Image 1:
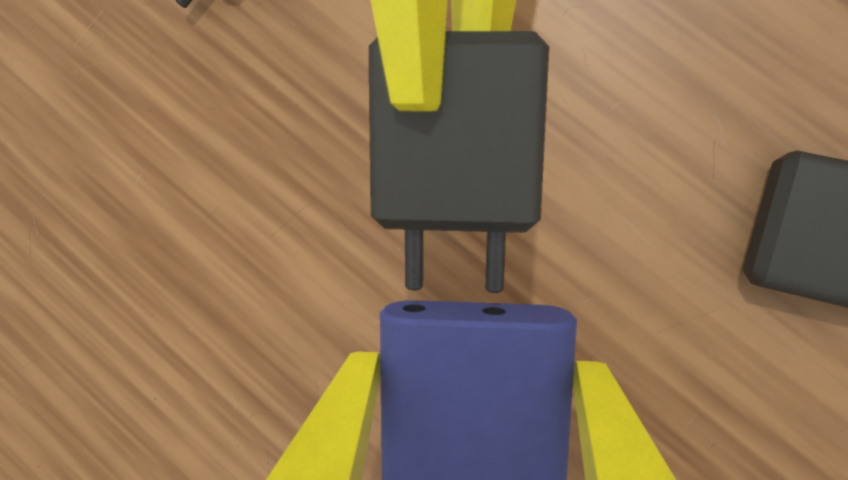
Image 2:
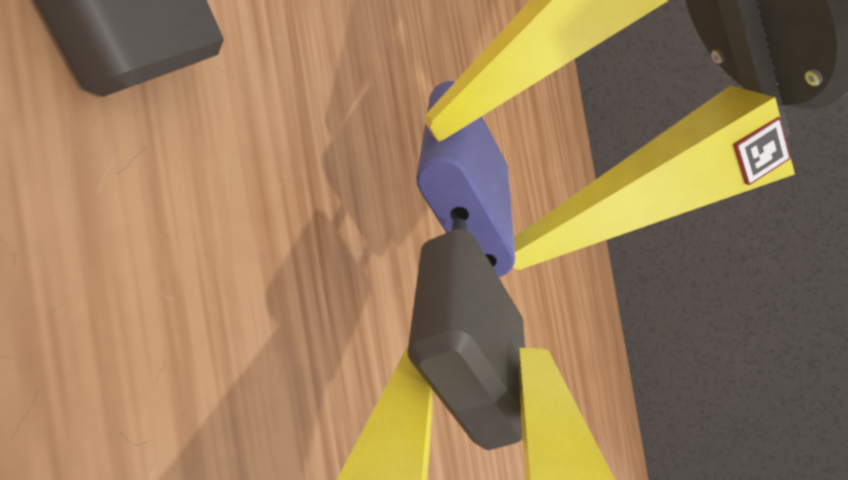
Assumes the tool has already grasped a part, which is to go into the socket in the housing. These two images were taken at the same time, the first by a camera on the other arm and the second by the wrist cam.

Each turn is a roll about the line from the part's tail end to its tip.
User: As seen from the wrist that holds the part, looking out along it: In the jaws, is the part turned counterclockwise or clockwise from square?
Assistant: Counterclockwise

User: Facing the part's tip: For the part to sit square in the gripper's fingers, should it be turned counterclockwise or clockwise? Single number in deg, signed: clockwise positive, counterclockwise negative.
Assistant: -26

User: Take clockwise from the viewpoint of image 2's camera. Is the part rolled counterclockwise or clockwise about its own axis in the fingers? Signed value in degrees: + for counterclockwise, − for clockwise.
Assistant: 26

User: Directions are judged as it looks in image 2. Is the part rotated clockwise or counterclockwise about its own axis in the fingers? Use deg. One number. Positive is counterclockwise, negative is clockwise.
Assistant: 26
